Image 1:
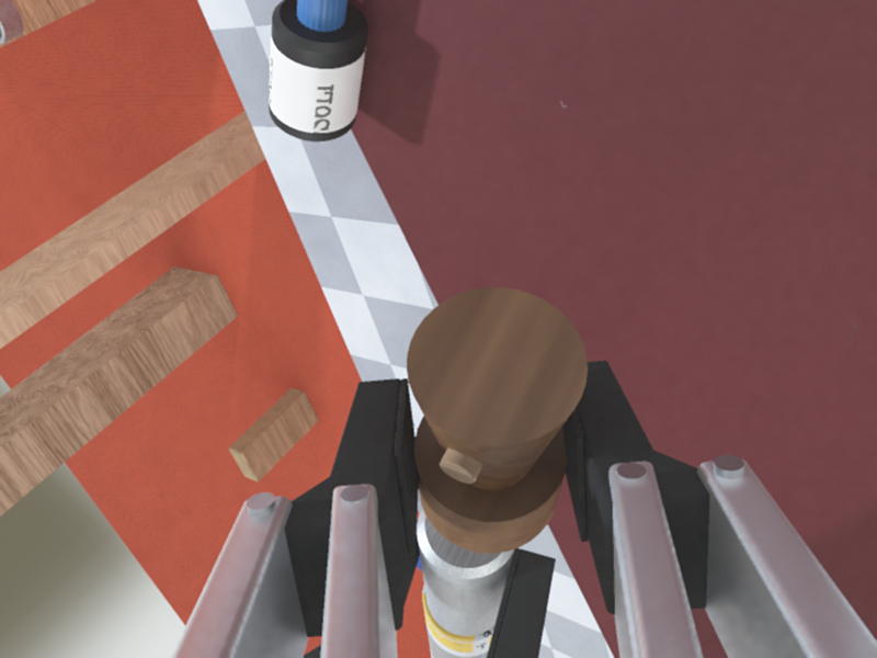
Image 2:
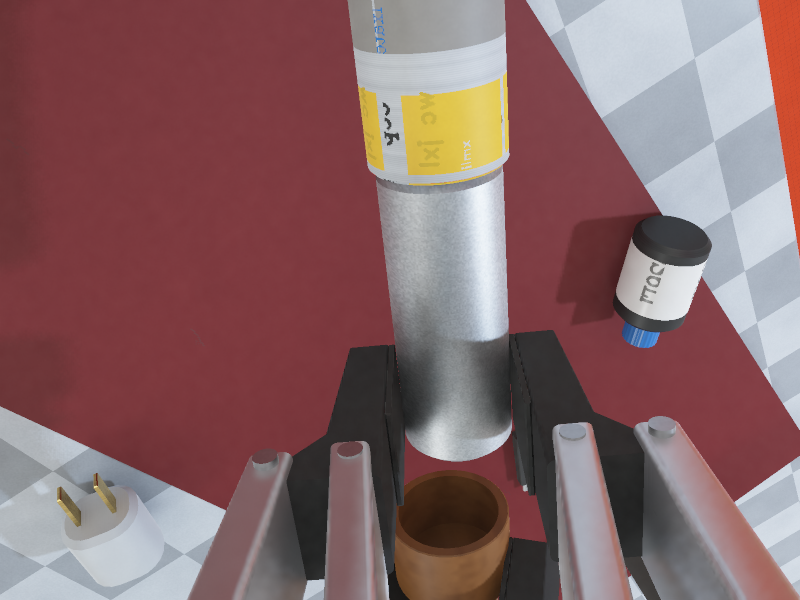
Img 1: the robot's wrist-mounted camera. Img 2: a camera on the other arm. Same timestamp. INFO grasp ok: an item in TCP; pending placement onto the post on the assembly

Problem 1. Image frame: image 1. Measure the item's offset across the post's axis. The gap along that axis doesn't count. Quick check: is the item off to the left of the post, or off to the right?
It's off to the right.
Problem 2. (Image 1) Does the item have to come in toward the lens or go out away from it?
in
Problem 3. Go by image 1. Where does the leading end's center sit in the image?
[488, 484]
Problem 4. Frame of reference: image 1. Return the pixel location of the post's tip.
[467, 525]
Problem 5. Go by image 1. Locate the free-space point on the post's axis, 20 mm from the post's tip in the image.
[468, 497]
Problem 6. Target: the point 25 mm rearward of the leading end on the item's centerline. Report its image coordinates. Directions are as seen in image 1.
[491, 438]
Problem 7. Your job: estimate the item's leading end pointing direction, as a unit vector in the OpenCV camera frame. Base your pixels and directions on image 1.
[0.02, 0.52, 0.85]
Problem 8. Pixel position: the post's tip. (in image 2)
[458, 431]
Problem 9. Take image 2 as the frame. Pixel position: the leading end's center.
[448, 510]
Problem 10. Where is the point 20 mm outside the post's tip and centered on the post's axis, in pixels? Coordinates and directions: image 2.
[463, 494]
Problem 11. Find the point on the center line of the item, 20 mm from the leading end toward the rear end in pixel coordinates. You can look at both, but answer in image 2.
[453, 564]
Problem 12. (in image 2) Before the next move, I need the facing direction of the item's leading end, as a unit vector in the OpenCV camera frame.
[-0.10, -0.87, -0.48]
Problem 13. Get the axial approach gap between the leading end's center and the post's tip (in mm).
27 mm
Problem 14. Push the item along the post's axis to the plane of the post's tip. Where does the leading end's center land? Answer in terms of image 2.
[440, 428]
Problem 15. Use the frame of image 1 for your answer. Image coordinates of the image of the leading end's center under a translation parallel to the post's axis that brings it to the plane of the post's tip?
[485, 523]
